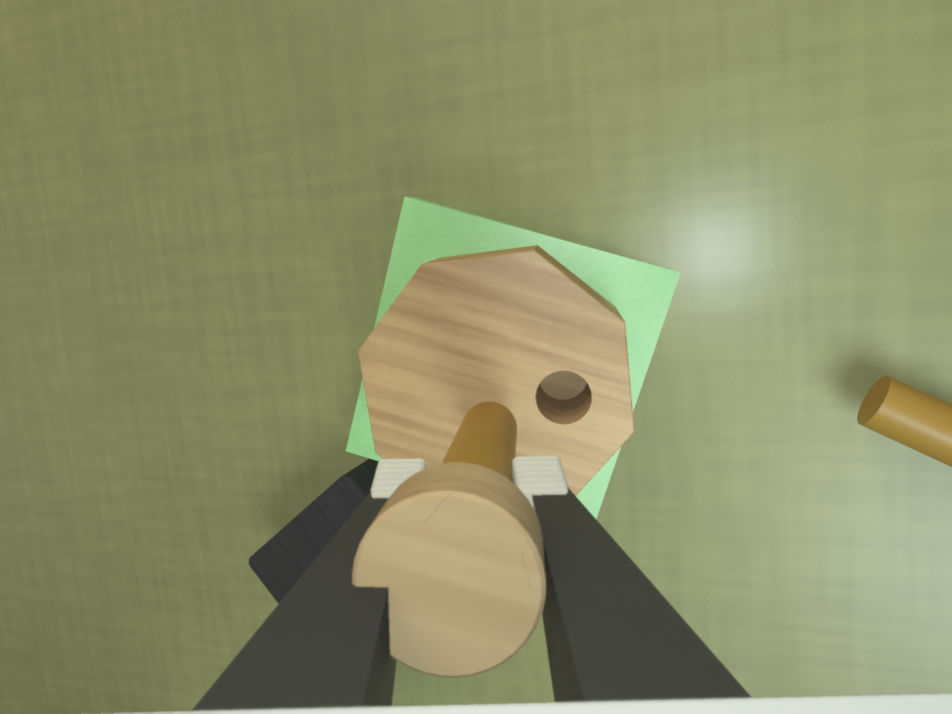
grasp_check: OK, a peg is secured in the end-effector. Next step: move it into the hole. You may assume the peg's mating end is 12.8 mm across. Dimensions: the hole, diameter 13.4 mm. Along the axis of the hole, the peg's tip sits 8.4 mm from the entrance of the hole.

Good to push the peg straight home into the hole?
No. Swing the peg's back end 7 degrees farther from the camera, pivoting on its leading end. Shift the peg 16.1 mm right and 7.8 mm closer to the camera. Then push it straight in.
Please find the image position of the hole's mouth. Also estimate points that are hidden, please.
[563, 397]
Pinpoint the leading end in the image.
[489, 428]
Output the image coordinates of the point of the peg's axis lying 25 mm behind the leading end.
[482, 455]
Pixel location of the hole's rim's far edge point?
[559, 423]
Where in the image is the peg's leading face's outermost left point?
[462, 424]
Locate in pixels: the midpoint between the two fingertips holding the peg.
[469, 475]
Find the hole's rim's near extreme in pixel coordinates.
[568, 371]
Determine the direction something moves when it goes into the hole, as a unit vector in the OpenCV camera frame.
[0.12, -0.21, 0.97]
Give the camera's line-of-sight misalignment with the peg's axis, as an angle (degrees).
12
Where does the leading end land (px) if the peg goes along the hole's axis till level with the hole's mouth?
[493, 417]
